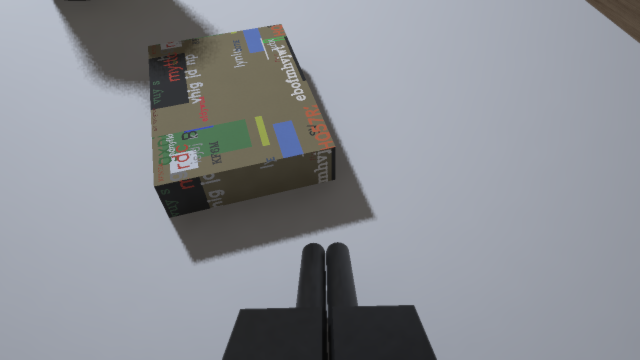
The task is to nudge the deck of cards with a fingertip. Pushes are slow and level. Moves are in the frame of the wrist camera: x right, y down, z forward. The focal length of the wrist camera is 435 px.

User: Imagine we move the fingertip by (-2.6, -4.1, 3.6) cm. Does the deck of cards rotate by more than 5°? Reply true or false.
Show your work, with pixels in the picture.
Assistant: The push goes from (326, 276) to (259, 155).
In the picture, it goes mostly up.
The center of mass is at (233, 106).
The push's line passes through the center of mass.
Pushing up, through the center of mass, slides it with almost no turn.
Answer: false
